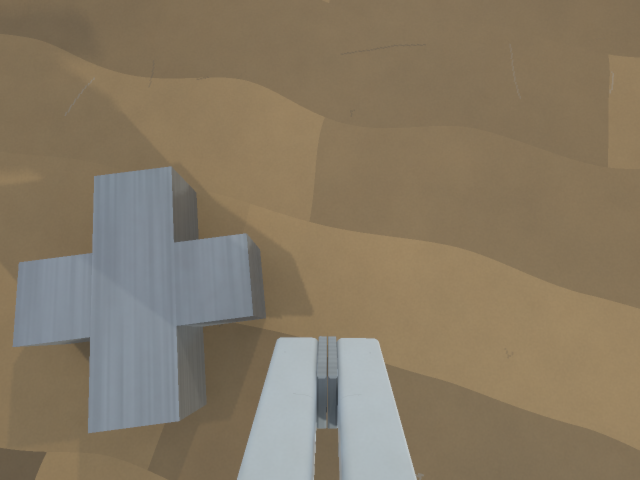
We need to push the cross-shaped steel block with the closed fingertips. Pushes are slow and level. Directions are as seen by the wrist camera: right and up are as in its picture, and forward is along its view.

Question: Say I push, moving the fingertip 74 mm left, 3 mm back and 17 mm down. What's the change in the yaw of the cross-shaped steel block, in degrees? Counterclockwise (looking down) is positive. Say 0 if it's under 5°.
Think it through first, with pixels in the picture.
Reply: The push goes from [327, 358] to [70, 421].
In the picture, it goes mostly left.
The center of mass is at [151, 292]. Projected to the push's height, it's at [144, 290].
The push's line passes below the center of mass.
Pushing left, below the center of mass, turns it clockwise.
Answer: -50
